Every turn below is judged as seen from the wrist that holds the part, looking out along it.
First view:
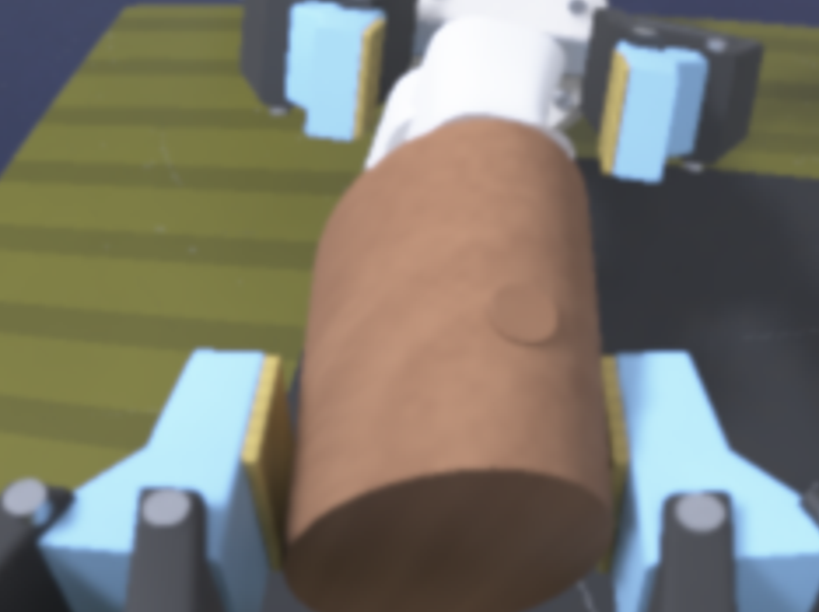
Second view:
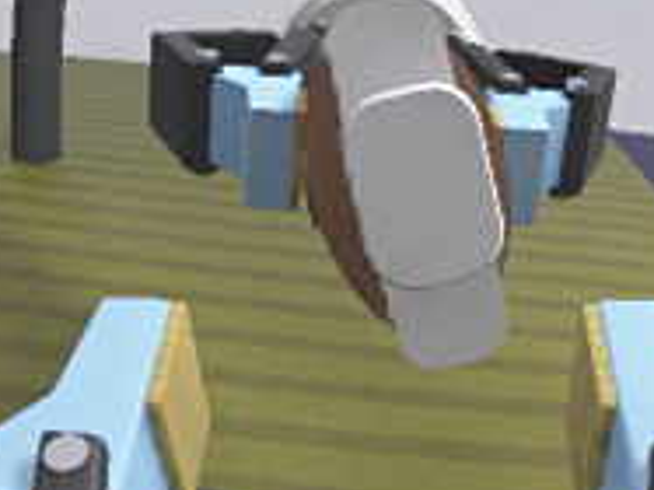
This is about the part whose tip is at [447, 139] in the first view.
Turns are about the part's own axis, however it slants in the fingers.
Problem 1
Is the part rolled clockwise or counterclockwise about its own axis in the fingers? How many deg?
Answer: 18 degrees clockwise
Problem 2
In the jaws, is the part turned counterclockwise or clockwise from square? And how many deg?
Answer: 18 degrees clockwise
